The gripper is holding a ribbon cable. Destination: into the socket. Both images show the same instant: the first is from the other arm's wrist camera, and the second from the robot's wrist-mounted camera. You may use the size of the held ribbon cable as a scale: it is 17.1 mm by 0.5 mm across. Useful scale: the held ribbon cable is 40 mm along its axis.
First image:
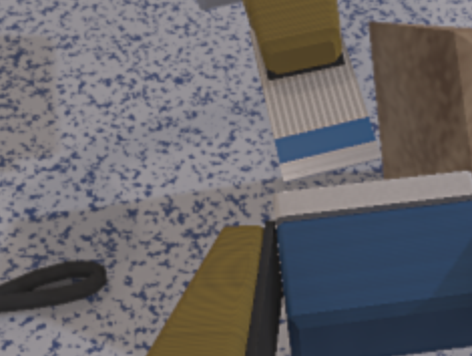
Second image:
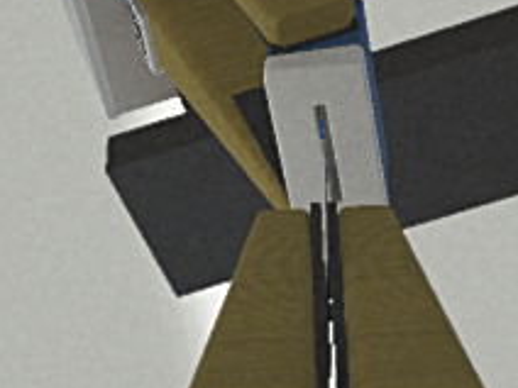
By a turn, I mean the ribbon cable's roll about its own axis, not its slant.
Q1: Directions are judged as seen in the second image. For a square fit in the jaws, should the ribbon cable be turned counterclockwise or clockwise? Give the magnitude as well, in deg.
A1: 0 degrees

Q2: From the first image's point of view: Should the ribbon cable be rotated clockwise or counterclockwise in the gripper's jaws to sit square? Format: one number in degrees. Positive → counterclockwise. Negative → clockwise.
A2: 0
